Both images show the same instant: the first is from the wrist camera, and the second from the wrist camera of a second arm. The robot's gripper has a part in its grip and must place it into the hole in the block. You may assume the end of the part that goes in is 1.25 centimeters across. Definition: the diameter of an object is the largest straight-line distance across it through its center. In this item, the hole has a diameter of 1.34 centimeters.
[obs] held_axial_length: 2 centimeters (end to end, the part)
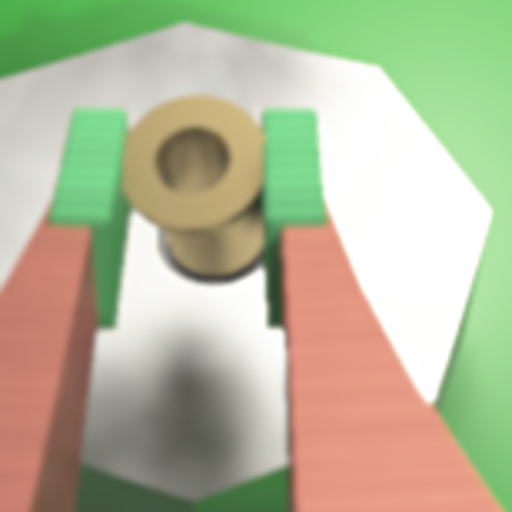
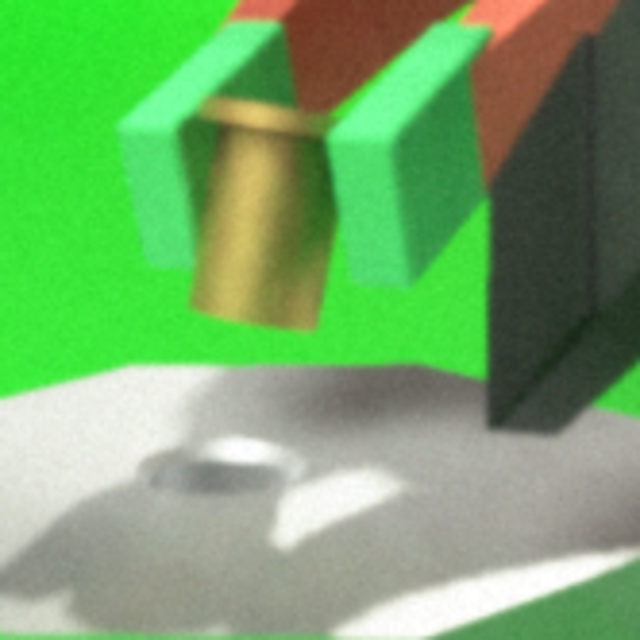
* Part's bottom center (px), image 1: (216, 229)
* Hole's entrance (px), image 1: (215, 238)
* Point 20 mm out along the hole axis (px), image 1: (211, 143)
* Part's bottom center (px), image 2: (252, 318)
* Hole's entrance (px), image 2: (219, 466)
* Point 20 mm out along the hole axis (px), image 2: (213, 256)
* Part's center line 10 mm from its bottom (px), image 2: (272, 212)
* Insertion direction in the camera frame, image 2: [0.07, 0.94, 0.34]
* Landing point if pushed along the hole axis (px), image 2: (255, 443)
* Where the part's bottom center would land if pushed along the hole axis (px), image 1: (218, 285)
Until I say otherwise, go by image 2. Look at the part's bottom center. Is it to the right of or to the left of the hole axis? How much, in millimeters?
3.4 mm right
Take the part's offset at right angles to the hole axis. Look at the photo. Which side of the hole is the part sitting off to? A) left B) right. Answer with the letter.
B
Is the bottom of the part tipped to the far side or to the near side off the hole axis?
Near side
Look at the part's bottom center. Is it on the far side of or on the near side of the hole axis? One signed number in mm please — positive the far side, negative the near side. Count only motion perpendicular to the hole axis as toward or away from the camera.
6.9
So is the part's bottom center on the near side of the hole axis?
No
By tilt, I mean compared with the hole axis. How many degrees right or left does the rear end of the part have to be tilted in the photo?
12° left.
